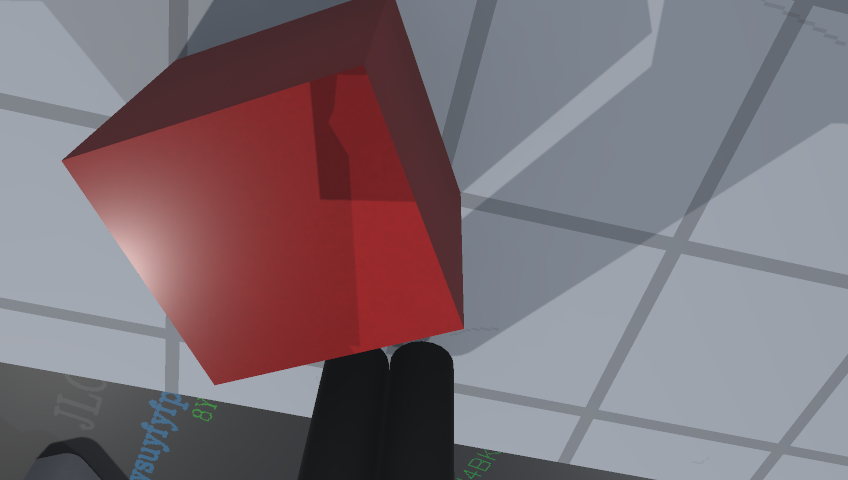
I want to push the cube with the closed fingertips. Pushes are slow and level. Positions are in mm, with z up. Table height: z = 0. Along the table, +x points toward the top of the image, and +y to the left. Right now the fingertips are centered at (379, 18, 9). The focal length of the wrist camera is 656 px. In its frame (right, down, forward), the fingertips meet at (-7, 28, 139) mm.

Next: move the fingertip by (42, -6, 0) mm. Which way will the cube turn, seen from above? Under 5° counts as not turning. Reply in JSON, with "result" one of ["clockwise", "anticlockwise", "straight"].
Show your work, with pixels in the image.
The push goes from (389, 372) to (414, 201).
In the image, it goes mostly up.
The center of mass is at (305, 180). Projected to the push's height, it's at (317, 151).
The push's line passes right of the center of mass.
Pushing up, right of the center of mass, turns it counterclockwise.
Answer: {"result": "anticlockwise"}
